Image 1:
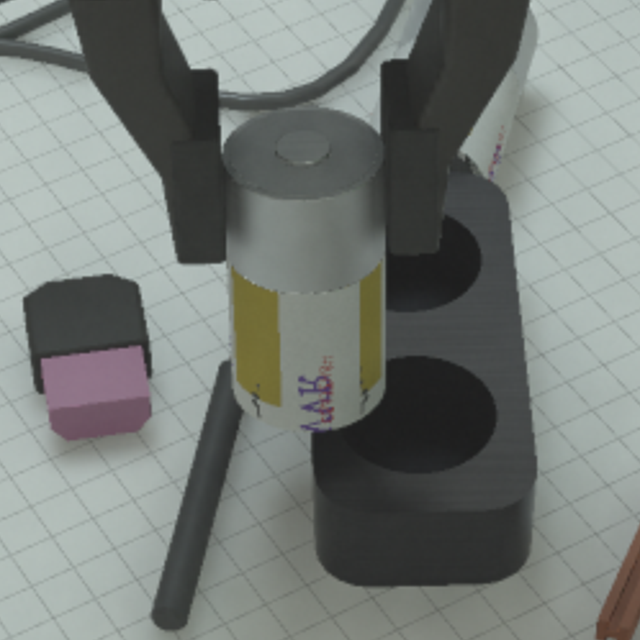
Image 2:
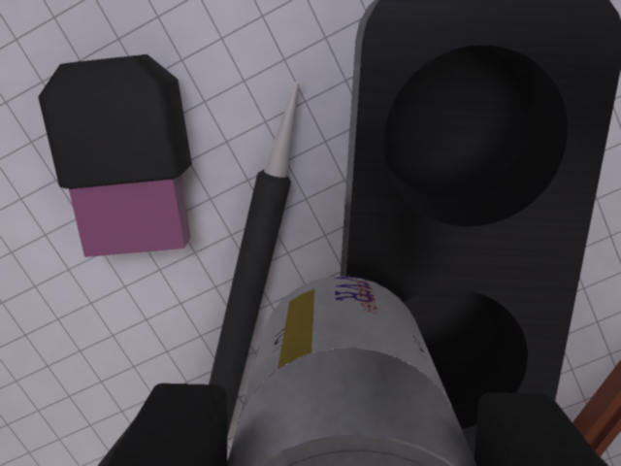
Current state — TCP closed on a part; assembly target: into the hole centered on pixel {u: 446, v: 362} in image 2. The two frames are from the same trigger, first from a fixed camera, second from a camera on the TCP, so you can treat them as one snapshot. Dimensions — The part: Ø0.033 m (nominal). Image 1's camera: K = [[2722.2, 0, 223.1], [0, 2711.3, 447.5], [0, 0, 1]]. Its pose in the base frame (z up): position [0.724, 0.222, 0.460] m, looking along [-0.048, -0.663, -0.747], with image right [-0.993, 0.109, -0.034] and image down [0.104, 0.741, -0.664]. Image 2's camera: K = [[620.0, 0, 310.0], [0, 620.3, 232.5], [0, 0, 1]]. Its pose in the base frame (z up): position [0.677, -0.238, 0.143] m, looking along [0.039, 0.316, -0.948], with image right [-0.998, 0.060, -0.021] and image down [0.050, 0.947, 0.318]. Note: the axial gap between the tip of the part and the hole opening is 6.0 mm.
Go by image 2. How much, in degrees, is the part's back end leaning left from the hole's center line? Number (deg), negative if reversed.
-2
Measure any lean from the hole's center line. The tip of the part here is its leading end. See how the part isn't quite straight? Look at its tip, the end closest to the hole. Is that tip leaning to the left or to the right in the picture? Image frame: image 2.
Left
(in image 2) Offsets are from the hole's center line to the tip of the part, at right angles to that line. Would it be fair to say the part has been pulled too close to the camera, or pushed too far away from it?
pulled
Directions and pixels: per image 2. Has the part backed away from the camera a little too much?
No
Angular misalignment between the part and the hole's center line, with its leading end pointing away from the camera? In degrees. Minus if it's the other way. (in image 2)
7
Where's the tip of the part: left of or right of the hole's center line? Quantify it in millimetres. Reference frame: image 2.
left, 21.0 mm
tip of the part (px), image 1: (309, 383)
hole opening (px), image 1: (416, 413)
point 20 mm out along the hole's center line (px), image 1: (418, 349)
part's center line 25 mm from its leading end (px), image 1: (306, 292)
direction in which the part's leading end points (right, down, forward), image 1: [0.04, 0.75, 0.66]
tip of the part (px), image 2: (340, 353)
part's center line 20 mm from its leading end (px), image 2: (343, 399)
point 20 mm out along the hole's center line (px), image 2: (466, 419)
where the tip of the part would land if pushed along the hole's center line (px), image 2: (340, 339)
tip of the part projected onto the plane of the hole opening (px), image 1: (309, 401)
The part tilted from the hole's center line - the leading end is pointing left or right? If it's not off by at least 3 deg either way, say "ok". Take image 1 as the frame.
ok
